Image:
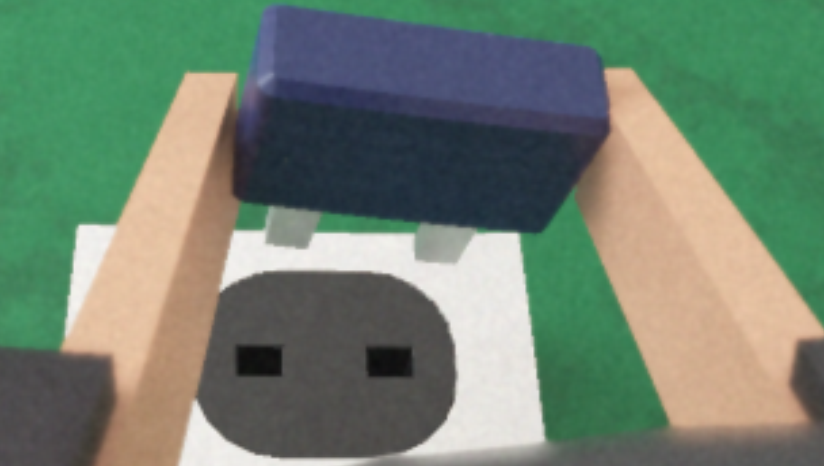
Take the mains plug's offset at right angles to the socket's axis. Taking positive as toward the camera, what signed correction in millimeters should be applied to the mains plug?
+4 mm
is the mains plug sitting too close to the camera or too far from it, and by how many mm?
too far from the camera, 4 mm
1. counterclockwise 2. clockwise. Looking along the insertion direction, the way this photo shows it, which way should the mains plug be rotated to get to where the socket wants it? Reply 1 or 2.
1
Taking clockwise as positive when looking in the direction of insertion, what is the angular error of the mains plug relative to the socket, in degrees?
2°
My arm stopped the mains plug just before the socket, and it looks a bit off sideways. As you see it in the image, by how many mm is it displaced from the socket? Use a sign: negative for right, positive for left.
-2 mm
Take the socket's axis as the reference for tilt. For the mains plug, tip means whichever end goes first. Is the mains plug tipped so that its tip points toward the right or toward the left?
Its tip points toward the left.
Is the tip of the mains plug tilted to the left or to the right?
The tip is tilted to the left.
